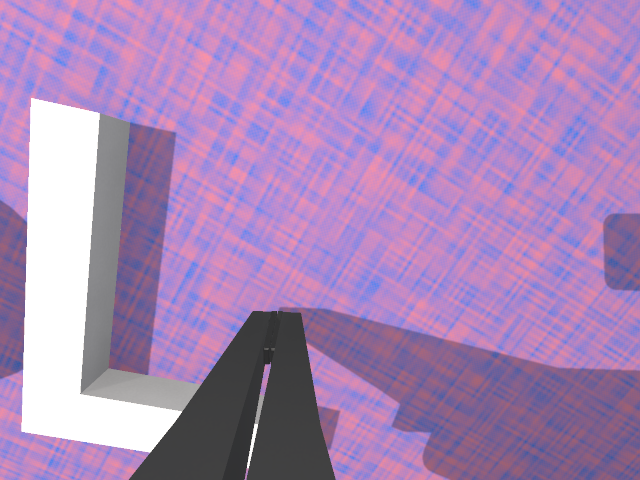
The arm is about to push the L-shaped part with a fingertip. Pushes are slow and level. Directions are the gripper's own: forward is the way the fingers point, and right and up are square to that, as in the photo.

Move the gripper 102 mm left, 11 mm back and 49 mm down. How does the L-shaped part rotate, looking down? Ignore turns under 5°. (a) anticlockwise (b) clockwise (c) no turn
b

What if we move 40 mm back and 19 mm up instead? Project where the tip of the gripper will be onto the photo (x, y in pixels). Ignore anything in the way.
(255, 358)
